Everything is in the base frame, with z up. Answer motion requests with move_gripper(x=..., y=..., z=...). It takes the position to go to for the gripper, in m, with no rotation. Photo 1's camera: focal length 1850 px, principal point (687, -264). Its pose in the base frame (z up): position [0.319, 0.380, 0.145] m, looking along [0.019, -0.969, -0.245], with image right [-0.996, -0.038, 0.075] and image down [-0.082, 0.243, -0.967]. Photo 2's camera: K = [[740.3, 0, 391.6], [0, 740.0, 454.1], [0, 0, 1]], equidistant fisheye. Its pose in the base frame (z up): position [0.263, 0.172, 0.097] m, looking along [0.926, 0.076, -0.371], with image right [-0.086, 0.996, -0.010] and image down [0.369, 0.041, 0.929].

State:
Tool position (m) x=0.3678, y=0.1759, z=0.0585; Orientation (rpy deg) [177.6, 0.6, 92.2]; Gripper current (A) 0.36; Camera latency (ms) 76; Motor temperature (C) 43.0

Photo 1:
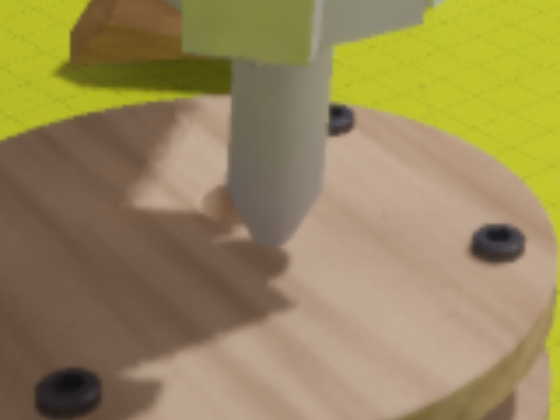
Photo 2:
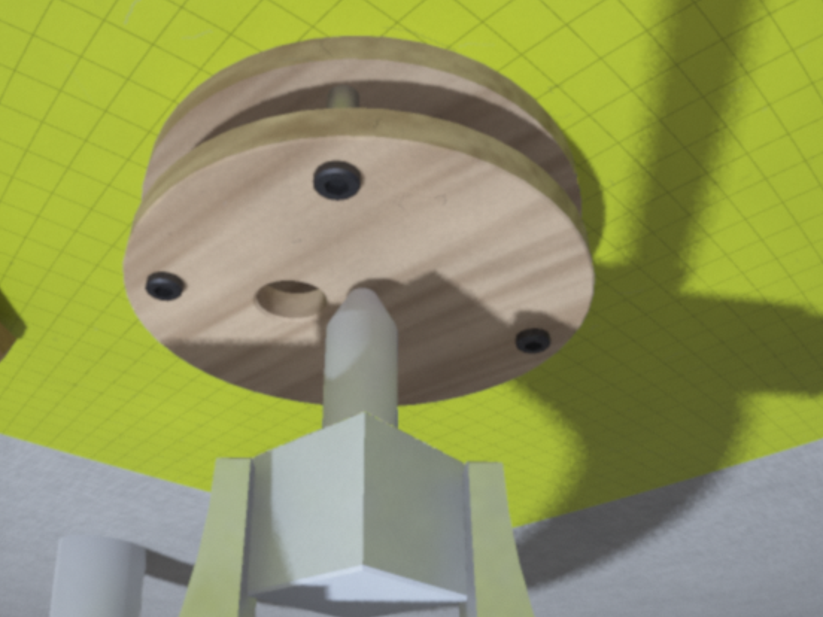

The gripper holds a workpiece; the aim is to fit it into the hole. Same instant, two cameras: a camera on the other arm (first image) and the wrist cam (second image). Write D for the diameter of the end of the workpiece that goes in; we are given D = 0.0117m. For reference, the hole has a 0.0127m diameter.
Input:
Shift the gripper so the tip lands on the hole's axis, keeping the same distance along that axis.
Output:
move_gripper(x=0.3737, y=0.1634, z=0.0585)
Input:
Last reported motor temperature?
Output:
43.0 C
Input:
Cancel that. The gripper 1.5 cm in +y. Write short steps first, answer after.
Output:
Now at x=0.3678, y=0.1759, z=0.0585
Move by x=0.0000, y=0.0150, z=0.0000
x: 0.3678 + 0.0000 = 0.3678
y: 0.1759 + 0.0150 = 0.1909
z: 0.0585 + 0.0000 = 0.0585
=> move_gripper(x=0.3678, y=0.1909, z=0.0585)
